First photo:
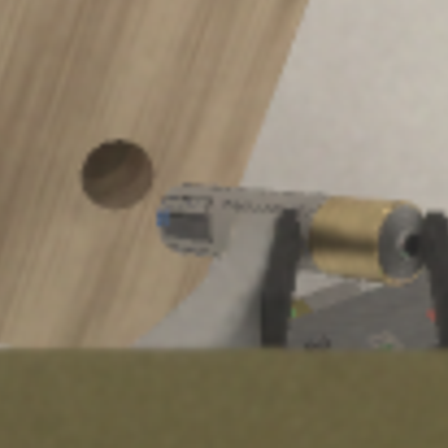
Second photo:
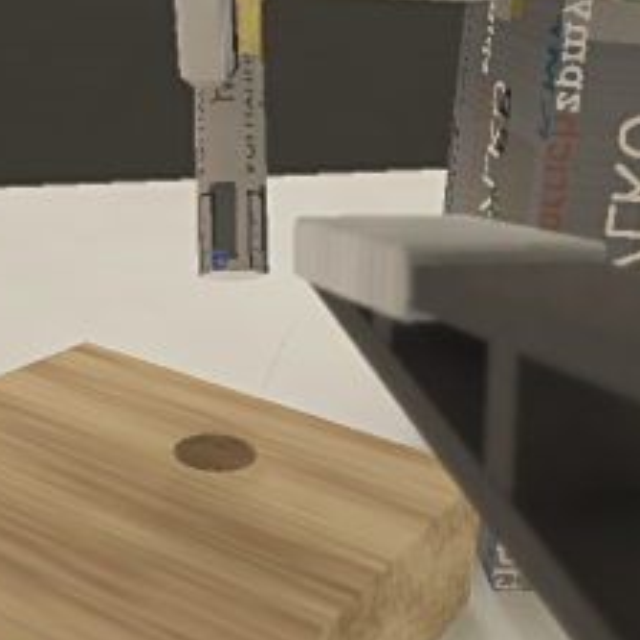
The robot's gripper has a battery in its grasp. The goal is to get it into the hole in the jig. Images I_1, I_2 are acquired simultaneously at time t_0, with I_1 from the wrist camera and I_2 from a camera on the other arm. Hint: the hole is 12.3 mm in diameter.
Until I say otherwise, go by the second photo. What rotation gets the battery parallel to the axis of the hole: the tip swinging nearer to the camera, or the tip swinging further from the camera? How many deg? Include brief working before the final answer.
If it were straight, the battery would be seen about 73° from end-on
It's seen about 99° from end-on
Its tail end leans 99 - 73 = 26° further from the camera, so its tip points nearer to the camera
=> further, 26°

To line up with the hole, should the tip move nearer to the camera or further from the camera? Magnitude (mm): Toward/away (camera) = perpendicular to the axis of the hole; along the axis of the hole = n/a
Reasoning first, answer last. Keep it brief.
The second photo: tip at (233, 275), hole at (215, 452)
The first photo: tip at (183, 218), hole at (117, 175)
Let g be the gap along the axis, d the offset away from the second photo's camera, and s the offset to the right in the second photo
s ≈ 0.8 mm
In the second photo it looks 25.0 mm out along the axis: 0.9 g + 0.43 d = 25.0
In the first photo it looks 4.4 mm across the axis (right is positive): 0.94 d - 0.33 s = 4.4
Solving: g = 25.4 mm, d = 5.0 mm
=> nearer, 5.0 mm

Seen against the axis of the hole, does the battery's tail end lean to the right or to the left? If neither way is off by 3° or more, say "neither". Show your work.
Tip at (233, 275)
30 mm back along its center line: (229, 80)
If it were straight, that would be at (248, 71)
The difference has a component of 19.2 px to the left
At about 6.81 px/mm, that's 19.2 / 6.81 = 2.8 mm
Its tail end leans asin(2.8 / 30) = 5° that way, so its tip points to the right
=> left
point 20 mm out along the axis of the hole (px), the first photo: (143, 212)
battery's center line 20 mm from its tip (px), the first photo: (273, 228)
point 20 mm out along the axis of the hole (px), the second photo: (224, 321)
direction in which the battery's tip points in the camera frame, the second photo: [0.03, 0.97, -0.25]
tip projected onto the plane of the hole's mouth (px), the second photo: (221, 438)
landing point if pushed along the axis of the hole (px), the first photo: (146, 171)

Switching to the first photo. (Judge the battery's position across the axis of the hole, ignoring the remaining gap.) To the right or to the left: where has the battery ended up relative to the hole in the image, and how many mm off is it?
To the right, 5.0 mm
